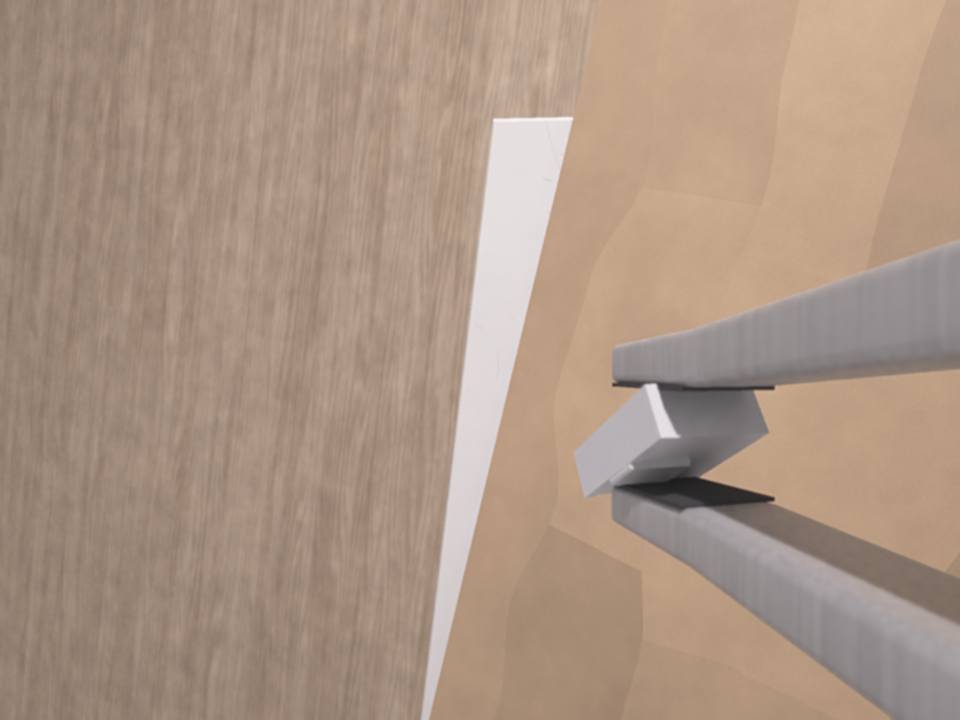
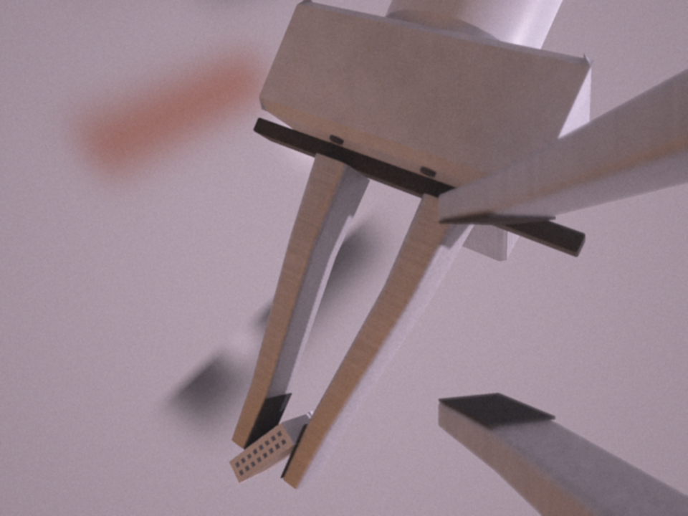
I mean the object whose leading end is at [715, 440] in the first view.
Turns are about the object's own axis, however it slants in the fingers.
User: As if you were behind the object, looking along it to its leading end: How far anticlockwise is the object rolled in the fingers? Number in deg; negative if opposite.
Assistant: 29
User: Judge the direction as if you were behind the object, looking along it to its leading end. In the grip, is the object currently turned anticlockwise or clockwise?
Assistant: Anticlockwise
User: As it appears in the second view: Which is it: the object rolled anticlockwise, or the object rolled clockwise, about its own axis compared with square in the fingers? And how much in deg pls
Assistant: 29° clockwise
